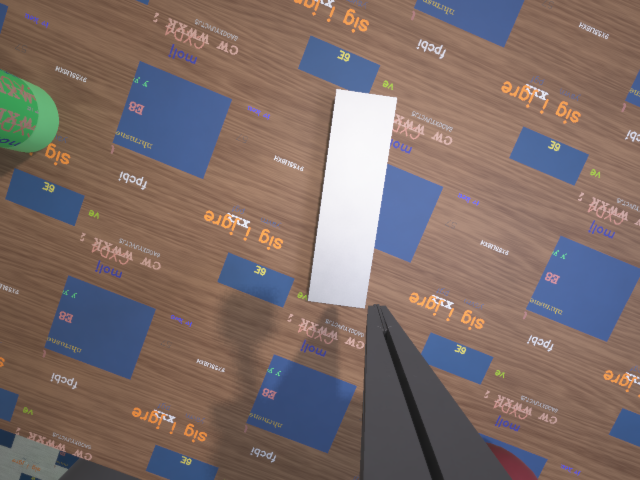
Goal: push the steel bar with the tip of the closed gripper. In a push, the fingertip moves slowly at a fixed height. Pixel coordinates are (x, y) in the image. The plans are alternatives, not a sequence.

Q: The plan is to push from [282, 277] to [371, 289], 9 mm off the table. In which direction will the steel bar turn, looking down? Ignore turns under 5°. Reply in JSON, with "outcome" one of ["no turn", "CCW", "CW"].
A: {"outcome": "CCW"}

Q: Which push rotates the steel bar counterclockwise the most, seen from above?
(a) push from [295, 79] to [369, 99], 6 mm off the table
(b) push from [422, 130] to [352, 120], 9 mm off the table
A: (b)

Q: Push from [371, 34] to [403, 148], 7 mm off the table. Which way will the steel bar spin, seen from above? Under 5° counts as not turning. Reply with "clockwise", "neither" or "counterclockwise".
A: clockwise

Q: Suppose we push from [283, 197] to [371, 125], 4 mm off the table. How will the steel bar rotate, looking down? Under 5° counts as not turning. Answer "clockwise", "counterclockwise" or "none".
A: clockwise
